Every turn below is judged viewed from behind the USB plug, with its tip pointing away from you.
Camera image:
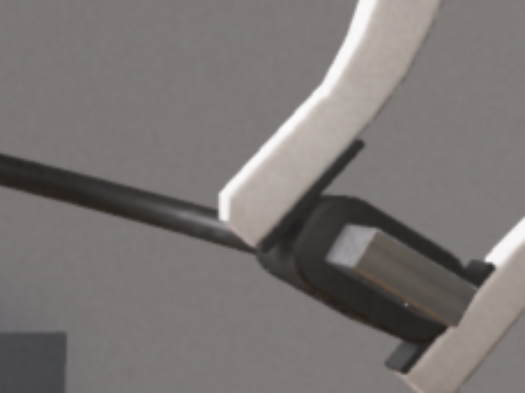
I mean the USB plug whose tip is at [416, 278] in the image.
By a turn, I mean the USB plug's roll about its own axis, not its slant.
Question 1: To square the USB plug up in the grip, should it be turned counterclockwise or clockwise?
counterclockwise
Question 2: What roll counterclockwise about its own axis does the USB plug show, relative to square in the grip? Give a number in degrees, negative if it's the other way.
-11
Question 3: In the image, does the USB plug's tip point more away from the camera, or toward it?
toward
